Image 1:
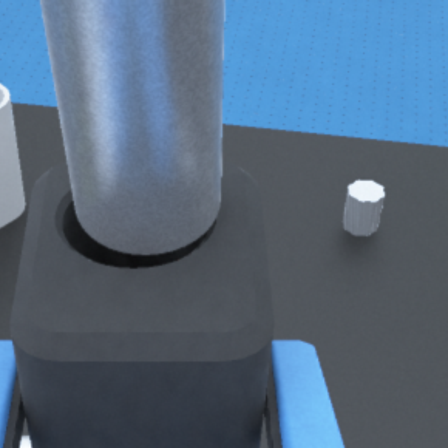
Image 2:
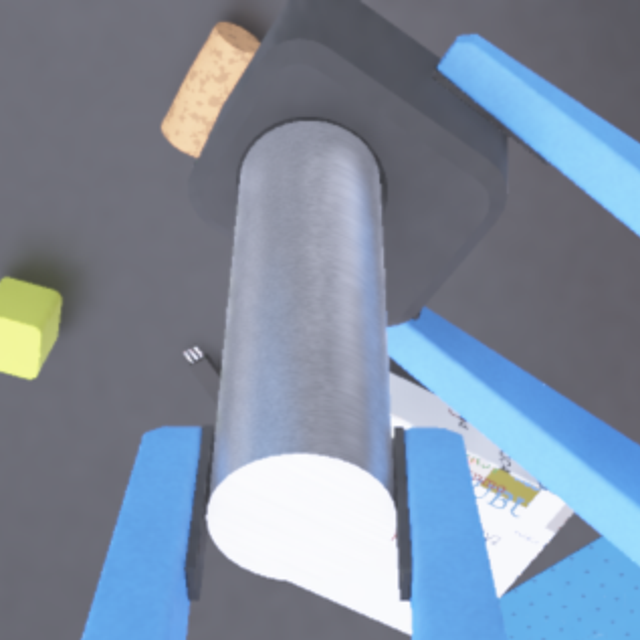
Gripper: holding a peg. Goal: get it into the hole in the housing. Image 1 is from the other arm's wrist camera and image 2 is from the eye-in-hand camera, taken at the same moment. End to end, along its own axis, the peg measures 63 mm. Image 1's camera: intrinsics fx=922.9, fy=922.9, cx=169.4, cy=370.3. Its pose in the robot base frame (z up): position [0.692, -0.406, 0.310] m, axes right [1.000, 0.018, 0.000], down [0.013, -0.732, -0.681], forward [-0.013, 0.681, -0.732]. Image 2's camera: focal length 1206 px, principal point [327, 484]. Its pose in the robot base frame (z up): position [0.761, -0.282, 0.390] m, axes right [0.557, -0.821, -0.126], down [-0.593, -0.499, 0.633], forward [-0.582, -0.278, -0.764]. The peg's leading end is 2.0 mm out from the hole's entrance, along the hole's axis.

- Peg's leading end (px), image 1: [147, 198]
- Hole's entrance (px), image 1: [135, 215]
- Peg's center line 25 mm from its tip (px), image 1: [135, 38]
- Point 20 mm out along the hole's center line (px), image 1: [131, 79]
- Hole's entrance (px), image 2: [311, 190]
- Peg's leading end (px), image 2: [310, 184]
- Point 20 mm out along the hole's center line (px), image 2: [291, 260]
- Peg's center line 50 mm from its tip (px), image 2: [303, 433]
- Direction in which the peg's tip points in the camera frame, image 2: [0.00, -0.72, 0.69]
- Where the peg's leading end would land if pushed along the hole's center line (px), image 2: [311, 177]
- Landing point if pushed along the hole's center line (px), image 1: [147, 210]
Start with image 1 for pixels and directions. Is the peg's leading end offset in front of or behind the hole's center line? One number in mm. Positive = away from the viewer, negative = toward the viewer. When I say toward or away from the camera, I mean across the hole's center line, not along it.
+0.9
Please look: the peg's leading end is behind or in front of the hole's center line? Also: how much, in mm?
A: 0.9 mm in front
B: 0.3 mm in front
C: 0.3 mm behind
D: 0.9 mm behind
D
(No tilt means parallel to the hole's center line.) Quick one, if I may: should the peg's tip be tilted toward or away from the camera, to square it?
Toward
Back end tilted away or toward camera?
toward
